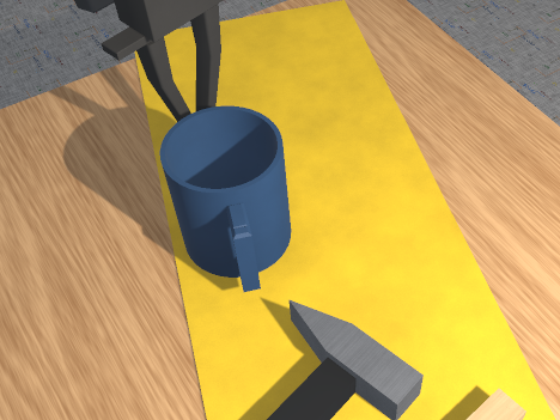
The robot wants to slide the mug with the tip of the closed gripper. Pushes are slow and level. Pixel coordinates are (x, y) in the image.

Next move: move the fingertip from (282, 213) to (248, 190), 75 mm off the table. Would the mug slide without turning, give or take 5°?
Yes.
